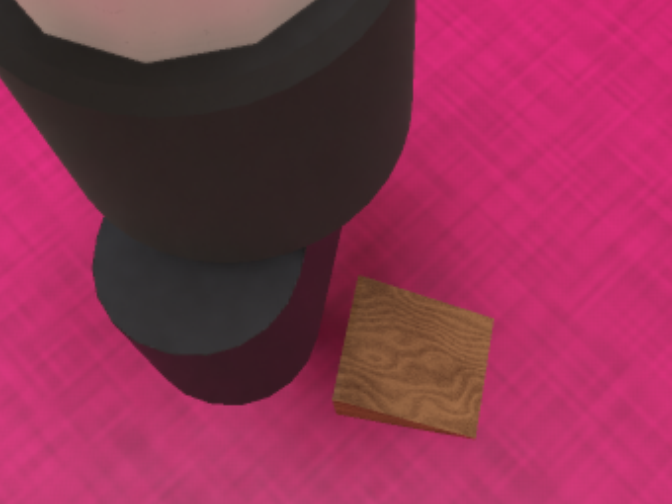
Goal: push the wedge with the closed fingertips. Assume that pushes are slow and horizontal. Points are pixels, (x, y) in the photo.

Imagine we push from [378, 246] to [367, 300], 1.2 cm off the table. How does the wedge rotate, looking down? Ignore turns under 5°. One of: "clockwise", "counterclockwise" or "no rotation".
counterclockwise
